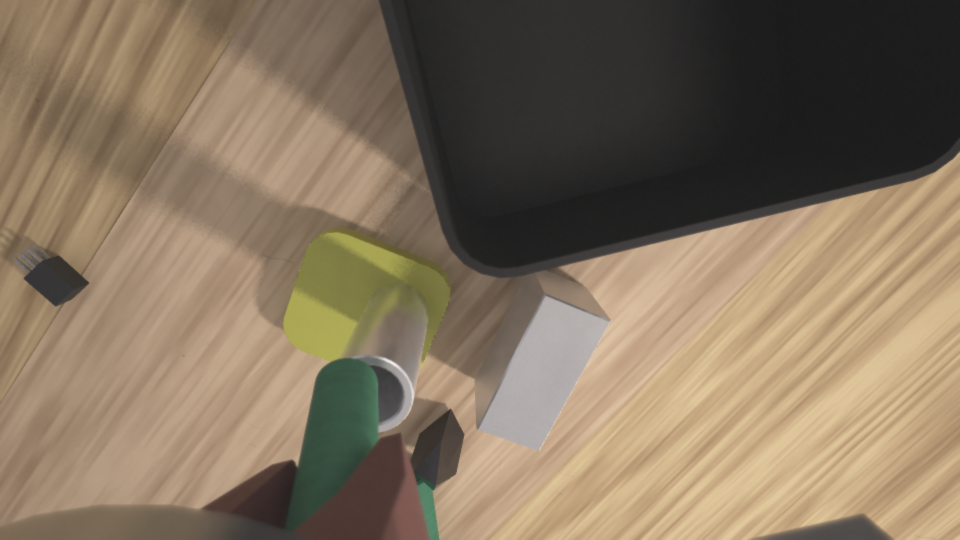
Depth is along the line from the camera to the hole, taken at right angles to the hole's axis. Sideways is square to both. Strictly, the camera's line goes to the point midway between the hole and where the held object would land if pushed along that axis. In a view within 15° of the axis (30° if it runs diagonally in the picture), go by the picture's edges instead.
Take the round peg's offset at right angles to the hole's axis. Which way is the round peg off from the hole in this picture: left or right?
left
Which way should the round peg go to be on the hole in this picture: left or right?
right
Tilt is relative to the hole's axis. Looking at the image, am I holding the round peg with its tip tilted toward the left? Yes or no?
Yes
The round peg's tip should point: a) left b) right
b
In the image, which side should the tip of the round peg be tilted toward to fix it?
Right
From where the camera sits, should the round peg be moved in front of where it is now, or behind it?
behind
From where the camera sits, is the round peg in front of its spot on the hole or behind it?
in front
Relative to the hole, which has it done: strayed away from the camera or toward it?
toward
